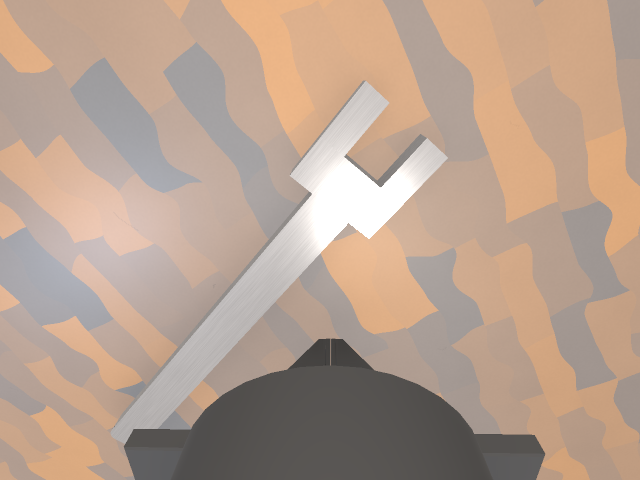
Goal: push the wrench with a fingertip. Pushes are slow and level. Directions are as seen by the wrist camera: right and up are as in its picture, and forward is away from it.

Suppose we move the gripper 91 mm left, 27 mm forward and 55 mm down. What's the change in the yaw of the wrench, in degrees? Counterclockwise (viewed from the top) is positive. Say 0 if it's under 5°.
0

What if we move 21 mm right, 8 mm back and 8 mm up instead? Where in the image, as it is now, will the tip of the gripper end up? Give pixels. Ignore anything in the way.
(390, 326)

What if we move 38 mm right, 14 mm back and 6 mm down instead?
(442, 369)

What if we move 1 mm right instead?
(333, 342)

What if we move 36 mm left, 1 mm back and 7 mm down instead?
(235, 360)
